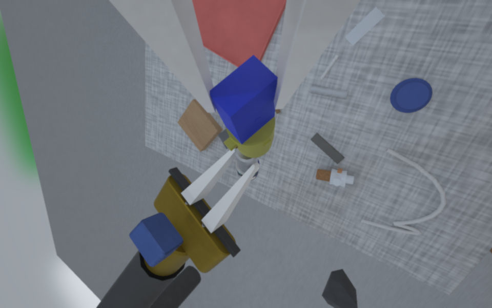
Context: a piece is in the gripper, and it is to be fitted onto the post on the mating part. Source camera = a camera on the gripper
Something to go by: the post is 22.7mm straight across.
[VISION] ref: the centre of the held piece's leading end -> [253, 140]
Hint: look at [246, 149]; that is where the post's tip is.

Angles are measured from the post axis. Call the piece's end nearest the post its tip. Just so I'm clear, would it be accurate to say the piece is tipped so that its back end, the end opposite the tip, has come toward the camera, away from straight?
Yes
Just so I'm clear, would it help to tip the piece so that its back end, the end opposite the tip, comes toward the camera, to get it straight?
No
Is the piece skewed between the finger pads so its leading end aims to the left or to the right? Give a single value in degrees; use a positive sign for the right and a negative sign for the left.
5
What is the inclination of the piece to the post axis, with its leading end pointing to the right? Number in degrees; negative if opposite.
5
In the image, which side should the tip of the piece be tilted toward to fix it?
Left
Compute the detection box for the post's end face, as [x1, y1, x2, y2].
[236, 140, 256, 159]
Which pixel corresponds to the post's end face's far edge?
[246, 140]
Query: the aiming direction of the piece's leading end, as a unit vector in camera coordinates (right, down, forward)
[0.10, 0.23, 0.97]
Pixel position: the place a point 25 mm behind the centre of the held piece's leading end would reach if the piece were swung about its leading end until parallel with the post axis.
[254, 126]
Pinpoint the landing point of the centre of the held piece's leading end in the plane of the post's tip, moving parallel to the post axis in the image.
[253, 149]
